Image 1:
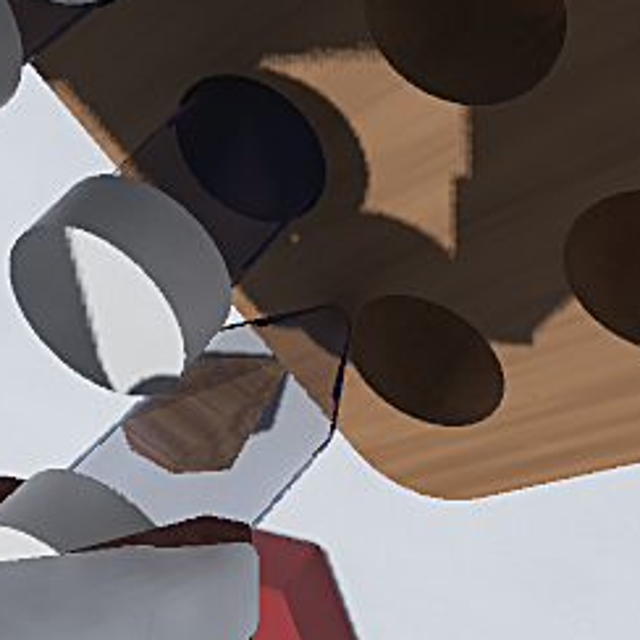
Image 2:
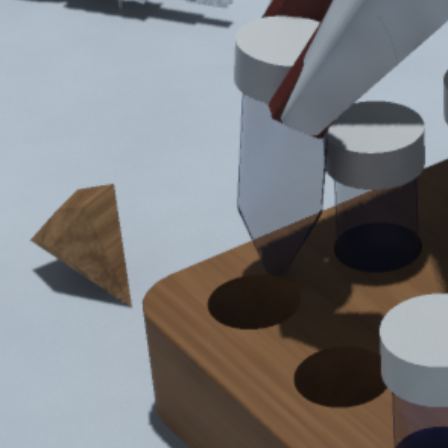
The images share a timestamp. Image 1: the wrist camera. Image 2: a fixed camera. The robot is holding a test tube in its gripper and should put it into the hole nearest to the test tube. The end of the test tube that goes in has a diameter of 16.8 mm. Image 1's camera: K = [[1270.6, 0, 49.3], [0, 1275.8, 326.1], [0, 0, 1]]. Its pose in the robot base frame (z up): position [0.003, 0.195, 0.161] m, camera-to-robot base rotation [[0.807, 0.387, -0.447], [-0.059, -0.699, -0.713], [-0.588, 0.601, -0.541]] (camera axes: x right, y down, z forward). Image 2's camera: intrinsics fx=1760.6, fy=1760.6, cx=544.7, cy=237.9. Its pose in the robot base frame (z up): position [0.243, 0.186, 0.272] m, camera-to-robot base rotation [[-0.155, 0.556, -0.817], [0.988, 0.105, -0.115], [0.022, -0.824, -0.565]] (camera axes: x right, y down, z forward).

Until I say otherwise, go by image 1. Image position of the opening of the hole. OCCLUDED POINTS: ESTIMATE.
[422, 362]

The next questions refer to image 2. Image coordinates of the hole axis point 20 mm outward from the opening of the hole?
[246, 217]

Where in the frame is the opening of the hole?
[254, 301]

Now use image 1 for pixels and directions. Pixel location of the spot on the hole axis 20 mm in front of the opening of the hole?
[337, 485]

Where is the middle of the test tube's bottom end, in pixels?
[335, 320]

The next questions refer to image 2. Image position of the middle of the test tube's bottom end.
[276, 269]

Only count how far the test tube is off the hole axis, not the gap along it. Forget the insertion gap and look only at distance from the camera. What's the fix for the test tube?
Move it toward the camera.

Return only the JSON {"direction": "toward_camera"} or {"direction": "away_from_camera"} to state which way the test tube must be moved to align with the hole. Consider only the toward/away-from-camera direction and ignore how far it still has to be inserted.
{"direction": "toward_camera"}

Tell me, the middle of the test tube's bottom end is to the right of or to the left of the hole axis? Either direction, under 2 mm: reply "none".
Right

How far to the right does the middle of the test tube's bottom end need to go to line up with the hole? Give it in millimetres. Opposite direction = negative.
-4.8

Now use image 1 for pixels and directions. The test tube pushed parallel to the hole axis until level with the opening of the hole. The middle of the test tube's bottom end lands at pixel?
[338, 316]

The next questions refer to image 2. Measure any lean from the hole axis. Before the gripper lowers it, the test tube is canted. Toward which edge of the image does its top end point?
Right

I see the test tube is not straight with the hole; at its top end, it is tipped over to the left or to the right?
It is tipped to the right.

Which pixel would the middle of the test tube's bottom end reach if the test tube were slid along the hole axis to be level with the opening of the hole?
[276, 272]

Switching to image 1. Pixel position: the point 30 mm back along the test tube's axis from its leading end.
[185, 475]
